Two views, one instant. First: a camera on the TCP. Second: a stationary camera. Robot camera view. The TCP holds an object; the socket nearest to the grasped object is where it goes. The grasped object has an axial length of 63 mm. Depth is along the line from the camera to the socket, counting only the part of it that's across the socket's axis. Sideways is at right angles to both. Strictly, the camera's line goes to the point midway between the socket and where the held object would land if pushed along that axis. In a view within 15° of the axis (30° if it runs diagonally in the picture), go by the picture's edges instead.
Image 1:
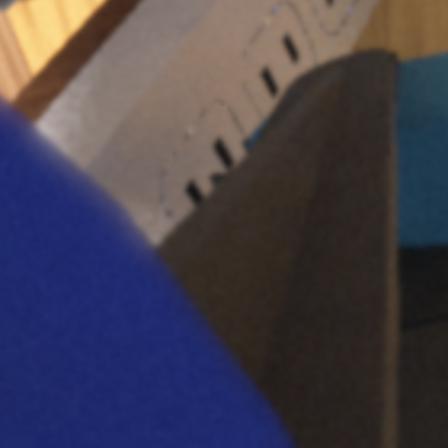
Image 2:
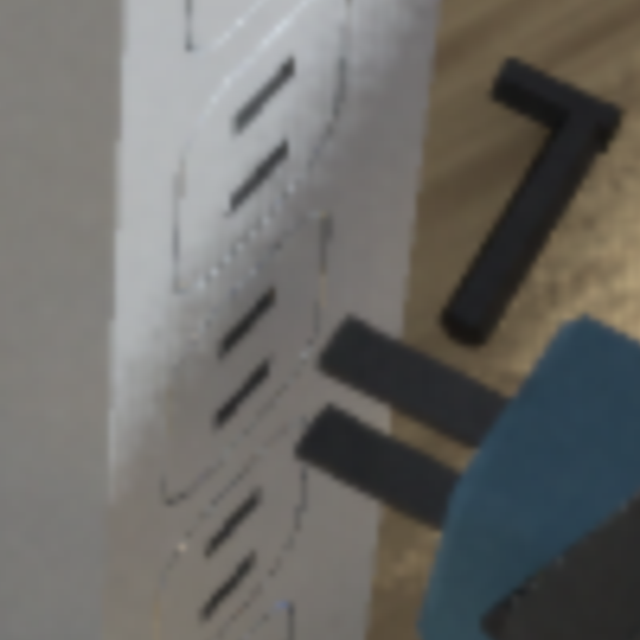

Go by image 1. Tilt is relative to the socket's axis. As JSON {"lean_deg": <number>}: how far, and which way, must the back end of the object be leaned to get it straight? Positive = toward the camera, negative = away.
{"lean_deg": -6.0}
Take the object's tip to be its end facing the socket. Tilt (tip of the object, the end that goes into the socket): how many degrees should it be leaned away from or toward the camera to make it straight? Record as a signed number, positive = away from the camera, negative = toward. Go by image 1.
-6.0°
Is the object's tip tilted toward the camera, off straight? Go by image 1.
No.
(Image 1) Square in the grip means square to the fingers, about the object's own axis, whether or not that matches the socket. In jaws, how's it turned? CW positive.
-6.3°
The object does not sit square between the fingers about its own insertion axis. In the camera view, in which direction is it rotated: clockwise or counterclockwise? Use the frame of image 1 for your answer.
Counterclockwise
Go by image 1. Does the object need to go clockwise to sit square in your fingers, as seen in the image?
Yes
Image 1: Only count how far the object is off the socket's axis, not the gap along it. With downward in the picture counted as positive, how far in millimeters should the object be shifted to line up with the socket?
+1 mm
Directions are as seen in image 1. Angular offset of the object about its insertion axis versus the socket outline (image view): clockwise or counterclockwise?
clockwise
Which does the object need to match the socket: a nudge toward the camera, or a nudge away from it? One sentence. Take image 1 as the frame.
It needs a nudge away from the camera.
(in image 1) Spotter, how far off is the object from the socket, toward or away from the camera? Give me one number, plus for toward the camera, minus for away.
+2 mm
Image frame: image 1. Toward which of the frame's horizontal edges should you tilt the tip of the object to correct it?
Toward the top edge
